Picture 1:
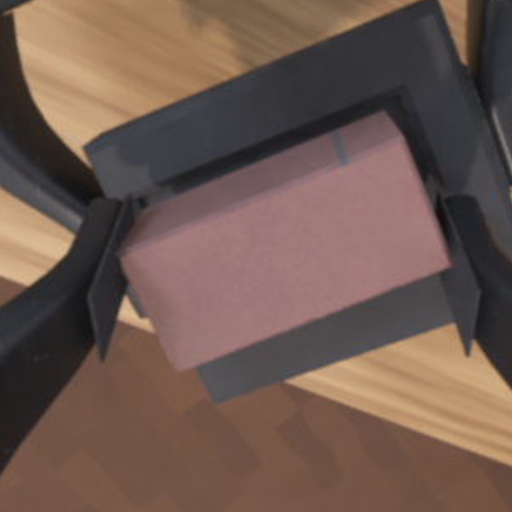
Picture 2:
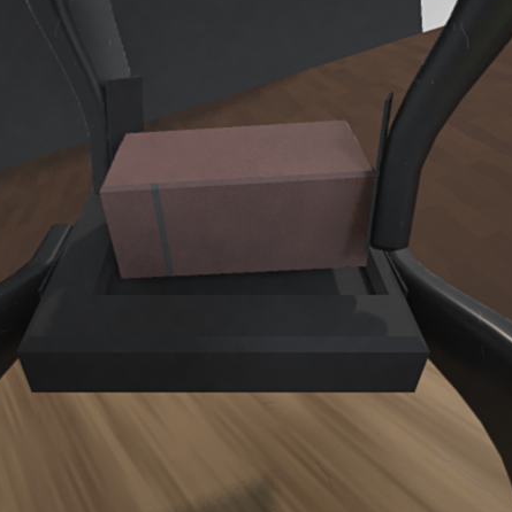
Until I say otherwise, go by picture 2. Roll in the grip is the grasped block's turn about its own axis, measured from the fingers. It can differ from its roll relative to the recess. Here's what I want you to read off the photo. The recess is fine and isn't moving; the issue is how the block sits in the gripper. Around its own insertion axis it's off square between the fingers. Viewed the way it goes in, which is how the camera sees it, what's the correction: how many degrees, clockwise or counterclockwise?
23 degrees clockwise

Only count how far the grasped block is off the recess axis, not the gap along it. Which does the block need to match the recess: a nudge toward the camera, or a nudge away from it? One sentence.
It needs a nudge away from the camera.

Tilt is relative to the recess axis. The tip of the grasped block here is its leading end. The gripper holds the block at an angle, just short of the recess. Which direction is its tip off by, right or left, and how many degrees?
Right, 4 degrees

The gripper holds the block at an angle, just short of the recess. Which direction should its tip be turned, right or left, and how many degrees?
Left, 4 degrees

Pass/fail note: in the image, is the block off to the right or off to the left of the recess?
Off to the right

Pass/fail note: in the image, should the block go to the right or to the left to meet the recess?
To the left
